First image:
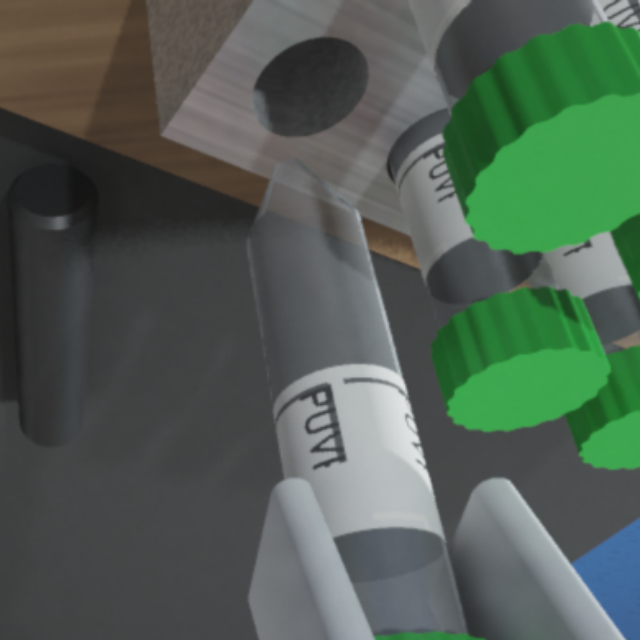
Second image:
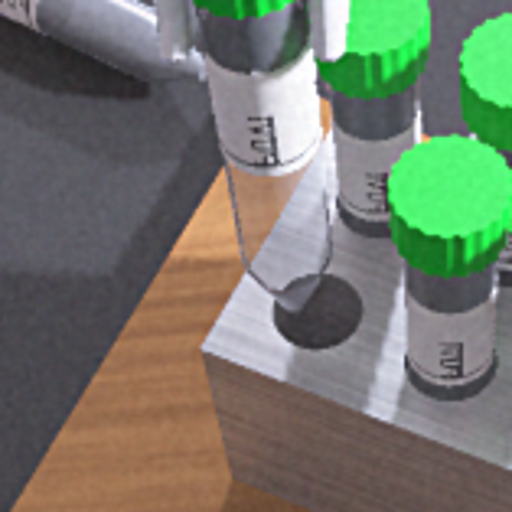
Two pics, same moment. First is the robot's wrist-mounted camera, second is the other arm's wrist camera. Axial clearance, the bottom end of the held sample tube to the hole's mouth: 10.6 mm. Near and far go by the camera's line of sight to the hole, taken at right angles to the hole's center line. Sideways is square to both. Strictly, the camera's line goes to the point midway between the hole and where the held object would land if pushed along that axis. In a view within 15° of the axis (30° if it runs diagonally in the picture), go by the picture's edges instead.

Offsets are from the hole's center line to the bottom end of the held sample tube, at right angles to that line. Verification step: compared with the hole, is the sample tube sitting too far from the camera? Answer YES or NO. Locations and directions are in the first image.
YES
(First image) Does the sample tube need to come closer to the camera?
Yes.
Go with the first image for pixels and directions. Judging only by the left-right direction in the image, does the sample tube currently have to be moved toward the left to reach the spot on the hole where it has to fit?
No
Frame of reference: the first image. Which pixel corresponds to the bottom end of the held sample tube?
(288, 168)
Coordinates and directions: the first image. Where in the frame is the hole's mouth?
(309, 90)
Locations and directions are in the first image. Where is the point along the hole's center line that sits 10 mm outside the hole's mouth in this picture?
(320, 134)
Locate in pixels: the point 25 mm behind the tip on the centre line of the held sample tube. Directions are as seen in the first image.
(315, 295)
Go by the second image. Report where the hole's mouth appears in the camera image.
(317, 311)
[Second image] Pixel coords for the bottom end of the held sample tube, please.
(294, 302)
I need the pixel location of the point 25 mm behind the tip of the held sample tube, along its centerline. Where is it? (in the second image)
(280, 210)
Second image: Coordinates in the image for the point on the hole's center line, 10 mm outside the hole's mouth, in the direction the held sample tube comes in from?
(313, 277)
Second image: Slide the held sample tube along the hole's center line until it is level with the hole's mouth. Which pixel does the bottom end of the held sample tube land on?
(299, 337)
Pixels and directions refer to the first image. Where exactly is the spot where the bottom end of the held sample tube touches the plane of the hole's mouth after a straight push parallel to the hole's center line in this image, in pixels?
(278, 122)
